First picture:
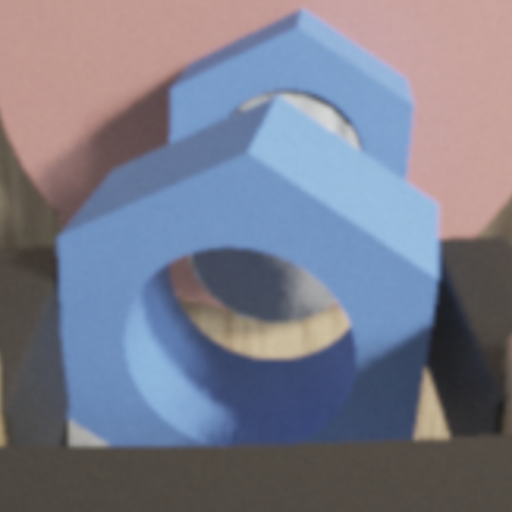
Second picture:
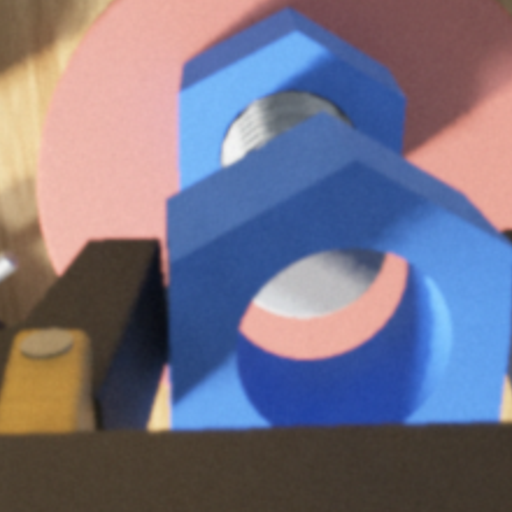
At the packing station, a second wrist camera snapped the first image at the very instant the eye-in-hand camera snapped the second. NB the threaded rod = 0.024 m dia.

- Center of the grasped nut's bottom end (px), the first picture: (267, 270)
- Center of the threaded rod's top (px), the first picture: (274, 245)
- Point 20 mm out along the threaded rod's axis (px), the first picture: (262, 310)
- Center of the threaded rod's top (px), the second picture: (308, 246)
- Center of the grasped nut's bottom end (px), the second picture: (315, 274)
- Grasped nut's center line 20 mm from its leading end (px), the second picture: (345, 348)
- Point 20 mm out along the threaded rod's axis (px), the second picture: (322, 318)
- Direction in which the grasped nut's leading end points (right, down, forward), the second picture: [-0.19, -0.33, 0.93]
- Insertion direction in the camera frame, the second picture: [-0.12, -0.37, 0.92]
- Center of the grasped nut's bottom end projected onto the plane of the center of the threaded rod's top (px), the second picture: (310, 246)
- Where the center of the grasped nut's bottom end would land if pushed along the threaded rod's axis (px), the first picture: (272, 245)
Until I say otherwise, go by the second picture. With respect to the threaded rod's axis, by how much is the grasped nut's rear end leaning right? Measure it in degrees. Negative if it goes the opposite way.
4.8
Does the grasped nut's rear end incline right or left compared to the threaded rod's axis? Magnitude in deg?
Right, 4.8°
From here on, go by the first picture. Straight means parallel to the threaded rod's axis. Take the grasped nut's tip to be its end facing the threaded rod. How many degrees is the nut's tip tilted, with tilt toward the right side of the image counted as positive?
4.0°
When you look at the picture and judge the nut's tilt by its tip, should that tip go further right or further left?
The tip should go further left.
